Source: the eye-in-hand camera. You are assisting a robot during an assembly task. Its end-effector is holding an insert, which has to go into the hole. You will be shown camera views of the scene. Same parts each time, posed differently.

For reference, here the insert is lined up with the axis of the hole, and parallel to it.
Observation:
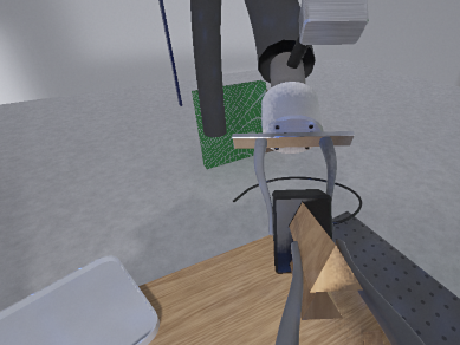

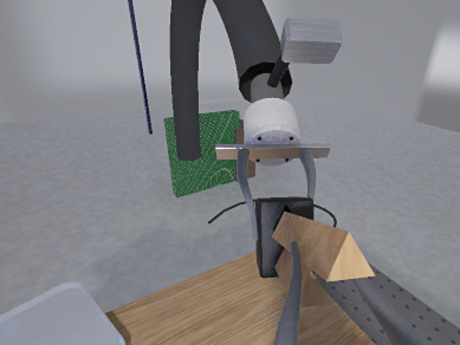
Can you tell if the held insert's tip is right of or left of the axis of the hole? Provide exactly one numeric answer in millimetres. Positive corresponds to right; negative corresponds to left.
-3.0

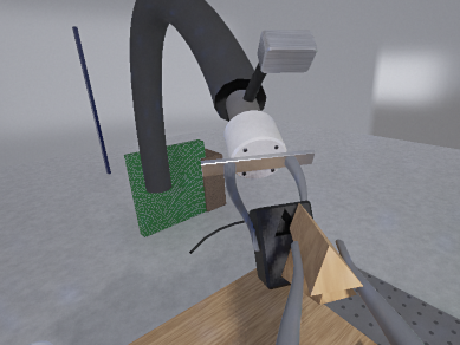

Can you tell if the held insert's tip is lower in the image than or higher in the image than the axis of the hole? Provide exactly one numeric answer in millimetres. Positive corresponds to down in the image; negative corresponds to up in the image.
-6.1

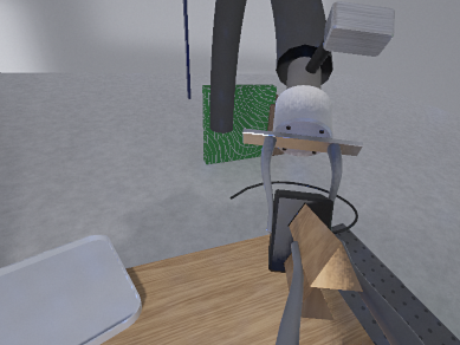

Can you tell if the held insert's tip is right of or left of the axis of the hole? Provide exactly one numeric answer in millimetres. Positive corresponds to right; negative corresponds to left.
0.2

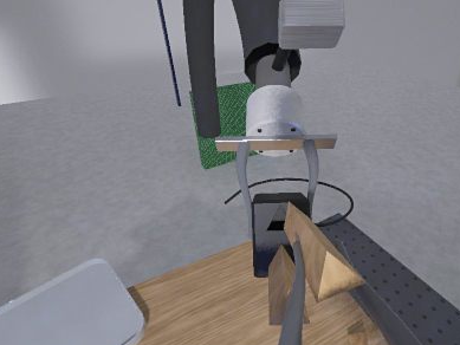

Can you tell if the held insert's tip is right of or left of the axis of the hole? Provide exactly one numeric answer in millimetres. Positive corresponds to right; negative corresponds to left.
10.5

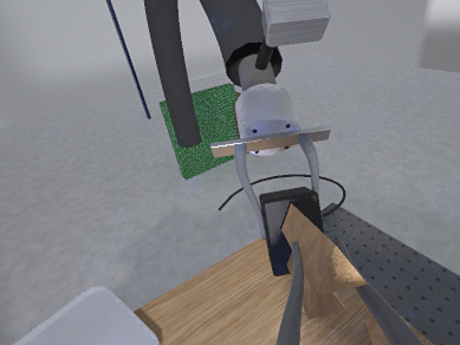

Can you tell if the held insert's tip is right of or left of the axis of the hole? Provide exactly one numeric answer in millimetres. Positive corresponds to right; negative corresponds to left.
0.0

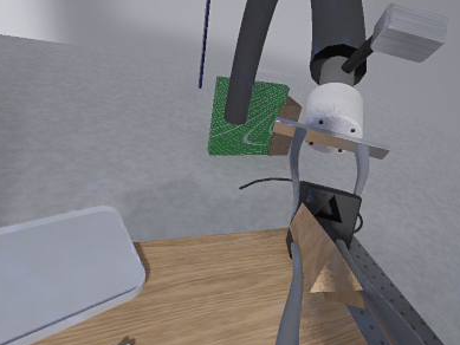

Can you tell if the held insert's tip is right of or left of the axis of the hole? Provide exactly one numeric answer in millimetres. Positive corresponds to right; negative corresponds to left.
-23.1

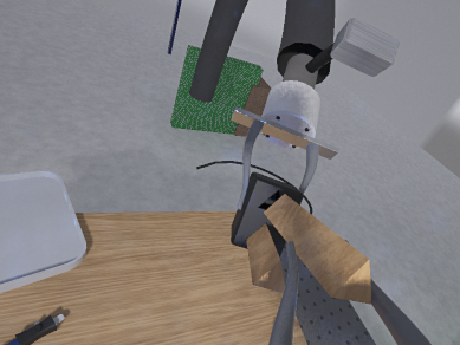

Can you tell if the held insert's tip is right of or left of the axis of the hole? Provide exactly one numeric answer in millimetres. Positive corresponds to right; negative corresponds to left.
0.7
